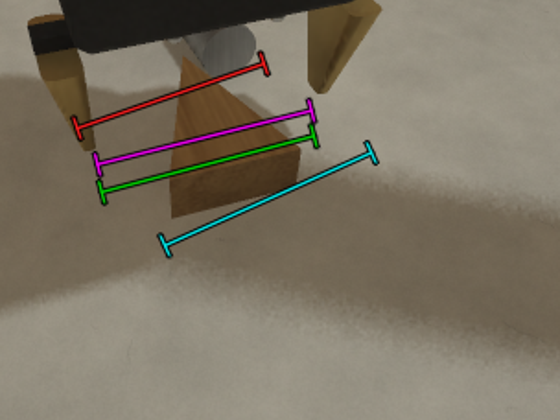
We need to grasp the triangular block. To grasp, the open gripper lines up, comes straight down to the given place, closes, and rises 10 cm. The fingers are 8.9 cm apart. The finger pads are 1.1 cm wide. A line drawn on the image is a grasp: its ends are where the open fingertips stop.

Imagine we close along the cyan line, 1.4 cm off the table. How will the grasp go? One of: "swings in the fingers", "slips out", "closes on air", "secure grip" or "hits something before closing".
closes on air
